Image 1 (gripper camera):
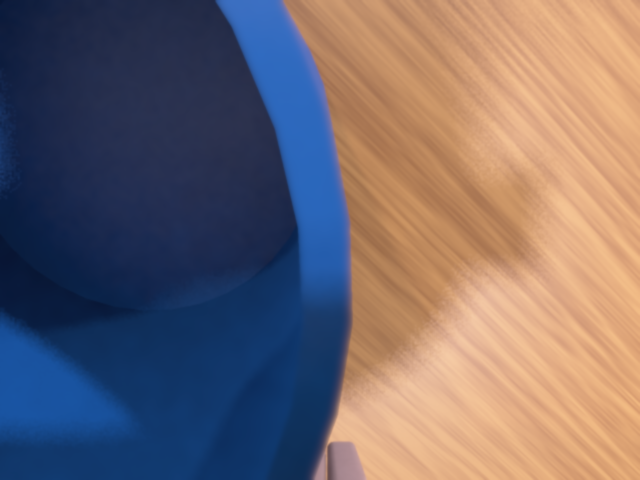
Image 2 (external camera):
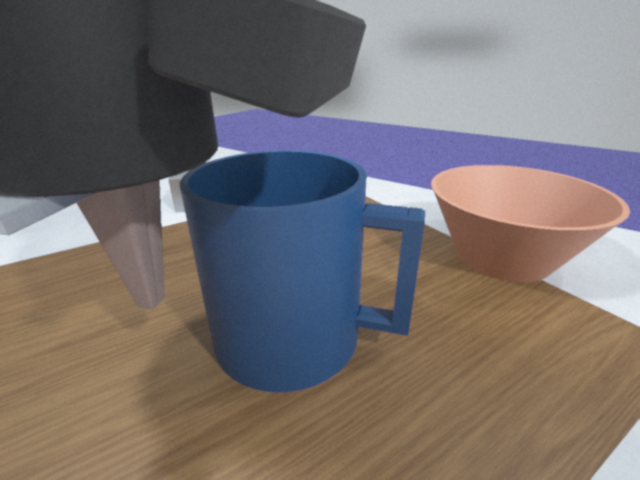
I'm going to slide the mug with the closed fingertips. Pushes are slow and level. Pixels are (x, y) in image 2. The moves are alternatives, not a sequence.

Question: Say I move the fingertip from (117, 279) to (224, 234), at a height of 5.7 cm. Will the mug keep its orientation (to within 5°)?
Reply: No

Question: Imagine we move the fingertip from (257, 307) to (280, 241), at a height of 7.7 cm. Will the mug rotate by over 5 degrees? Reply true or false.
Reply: false

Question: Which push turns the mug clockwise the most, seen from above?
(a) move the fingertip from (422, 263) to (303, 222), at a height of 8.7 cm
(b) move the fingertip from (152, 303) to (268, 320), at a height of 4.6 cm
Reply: (a)
